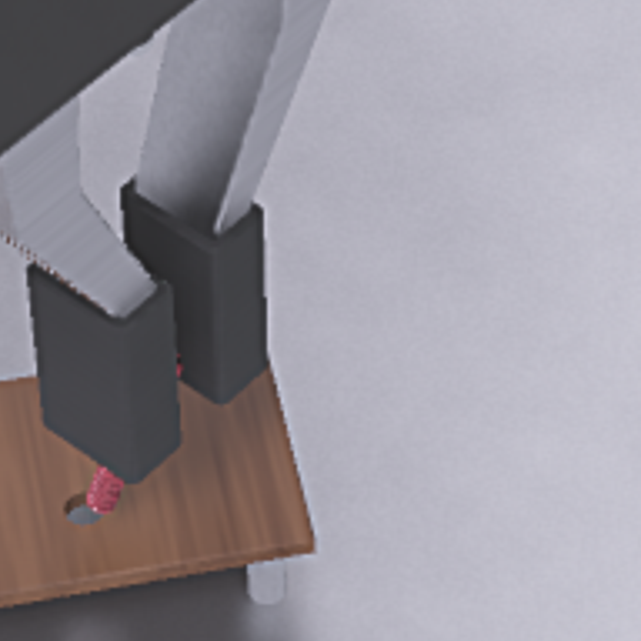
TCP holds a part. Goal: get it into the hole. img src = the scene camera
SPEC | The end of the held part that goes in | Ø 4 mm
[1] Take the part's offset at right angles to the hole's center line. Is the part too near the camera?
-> Yes

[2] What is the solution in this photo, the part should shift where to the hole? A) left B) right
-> A

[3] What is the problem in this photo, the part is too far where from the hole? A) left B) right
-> B

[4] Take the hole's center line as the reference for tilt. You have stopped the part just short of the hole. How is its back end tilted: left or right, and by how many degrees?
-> Right, 18°
